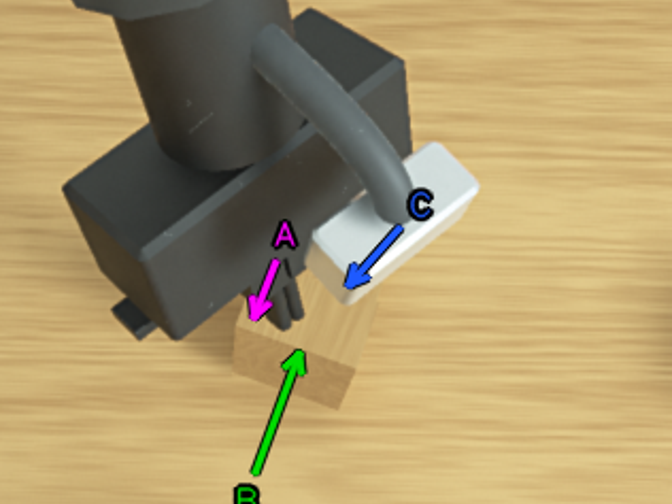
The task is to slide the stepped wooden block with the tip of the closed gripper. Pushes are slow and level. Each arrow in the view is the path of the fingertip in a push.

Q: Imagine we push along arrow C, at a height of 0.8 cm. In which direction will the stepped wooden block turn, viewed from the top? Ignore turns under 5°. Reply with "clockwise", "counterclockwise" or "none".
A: none
